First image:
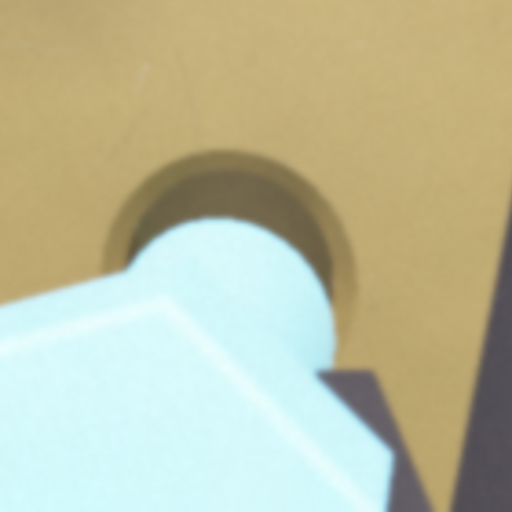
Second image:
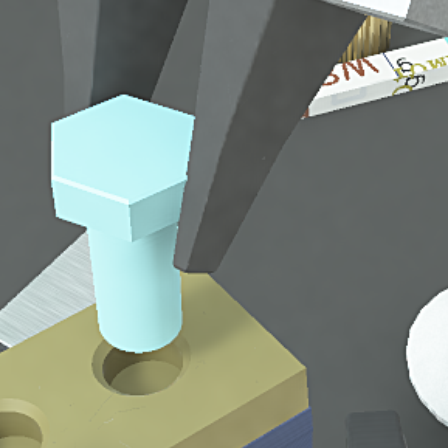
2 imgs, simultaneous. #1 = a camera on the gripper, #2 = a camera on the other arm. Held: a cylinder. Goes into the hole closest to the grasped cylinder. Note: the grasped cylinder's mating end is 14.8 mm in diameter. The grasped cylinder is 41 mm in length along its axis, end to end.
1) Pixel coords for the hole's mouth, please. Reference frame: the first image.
(227, 282)
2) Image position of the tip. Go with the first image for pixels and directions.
(223, 331)
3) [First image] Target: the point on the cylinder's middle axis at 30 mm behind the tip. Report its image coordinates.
(144, 499)
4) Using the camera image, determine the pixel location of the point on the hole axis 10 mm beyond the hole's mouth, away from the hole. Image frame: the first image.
(221, 315)
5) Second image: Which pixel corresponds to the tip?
(140, 324)
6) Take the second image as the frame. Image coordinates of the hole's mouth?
(141, 358)
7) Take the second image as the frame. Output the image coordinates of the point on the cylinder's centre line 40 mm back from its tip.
(126, 148)
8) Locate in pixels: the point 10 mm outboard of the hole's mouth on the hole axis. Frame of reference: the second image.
(133, 320)
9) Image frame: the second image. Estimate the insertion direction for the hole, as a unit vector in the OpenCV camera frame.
[0.06, 0.65, 0.76]
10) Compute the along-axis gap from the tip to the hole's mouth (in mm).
8 mm
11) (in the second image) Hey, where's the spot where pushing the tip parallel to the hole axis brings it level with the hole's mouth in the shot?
(147, 353)
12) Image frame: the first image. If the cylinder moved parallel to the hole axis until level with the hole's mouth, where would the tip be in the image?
(229, 304)
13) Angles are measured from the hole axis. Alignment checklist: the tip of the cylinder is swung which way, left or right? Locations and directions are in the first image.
right
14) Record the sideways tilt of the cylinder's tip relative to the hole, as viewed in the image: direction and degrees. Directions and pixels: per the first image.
Right, 5°
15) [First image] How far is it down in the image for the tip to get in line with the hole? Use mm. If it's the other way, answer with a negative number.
-2
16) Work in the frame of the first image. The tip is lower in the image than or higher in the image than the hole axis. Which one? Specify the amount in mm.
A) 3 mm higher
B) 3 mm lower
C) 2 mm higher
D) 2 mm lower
D
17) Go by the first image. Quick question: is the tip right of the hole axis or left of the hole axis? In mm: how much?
0 mm
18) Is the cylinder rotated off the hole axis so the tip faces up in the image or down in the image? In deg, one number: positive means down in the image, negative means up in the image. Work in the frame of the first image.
-2
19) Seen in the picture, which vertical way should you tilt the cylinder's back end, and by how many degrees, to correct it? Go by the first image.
Up, 2°
